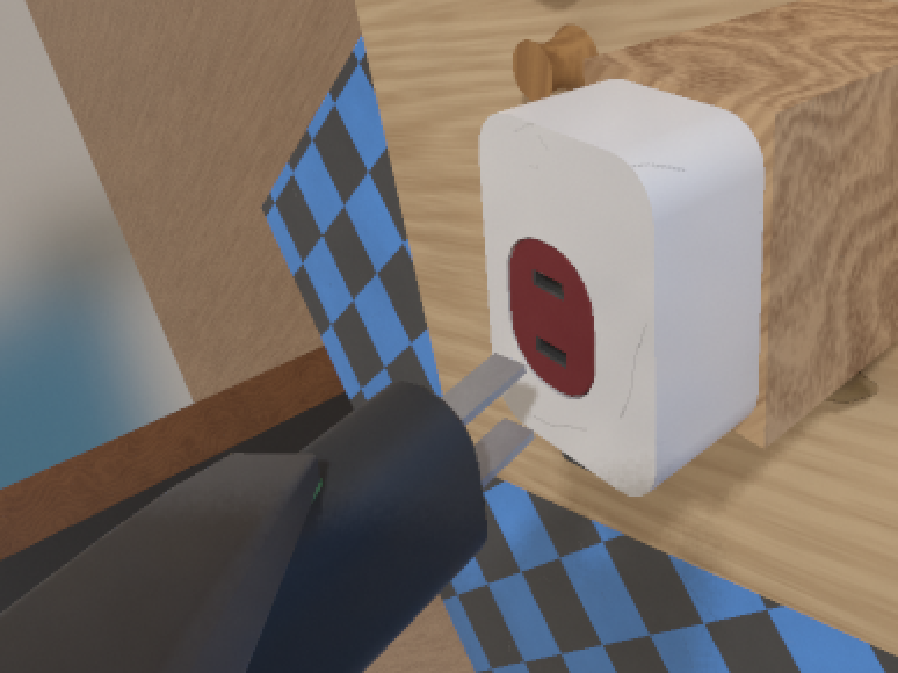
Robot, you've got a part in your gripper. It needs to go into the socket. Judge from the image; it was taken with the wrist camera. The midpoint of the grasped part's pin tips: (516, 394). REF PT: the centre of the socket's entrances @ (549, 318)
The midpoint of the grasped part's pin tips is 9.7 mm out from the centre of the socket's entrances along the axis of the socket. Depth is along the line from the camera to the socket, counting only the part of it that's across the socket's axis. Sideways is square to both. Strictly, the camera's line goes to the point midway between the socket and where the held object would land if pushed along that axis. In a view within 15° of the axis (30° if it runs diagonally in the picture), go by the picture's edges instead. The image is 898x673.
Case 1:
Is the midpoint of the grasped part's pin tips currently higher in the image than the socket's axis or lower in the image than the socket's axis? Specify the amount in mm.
lower, 8.1 mm
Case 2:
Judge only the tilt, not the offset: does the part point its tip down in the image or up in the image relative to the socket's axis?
up
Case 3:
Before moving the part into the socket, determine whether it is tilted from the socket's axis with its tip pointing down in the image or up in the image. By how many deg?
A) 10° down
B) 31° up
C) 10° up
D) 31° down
C
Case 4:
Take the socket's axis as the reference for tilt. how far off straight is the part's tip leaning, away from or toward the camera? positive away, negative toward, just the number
+5°
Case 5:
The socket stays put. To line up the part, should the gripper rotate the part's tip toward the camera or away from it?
Rotate the tip 5° toward the camera.
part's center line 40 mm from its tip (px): (300, 586)
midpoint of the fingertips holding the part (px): (296, 583)
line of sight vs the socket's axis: 58°
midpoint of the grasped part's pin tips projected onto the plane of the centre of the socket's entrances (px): (563, 367)
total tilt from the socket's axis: 12°
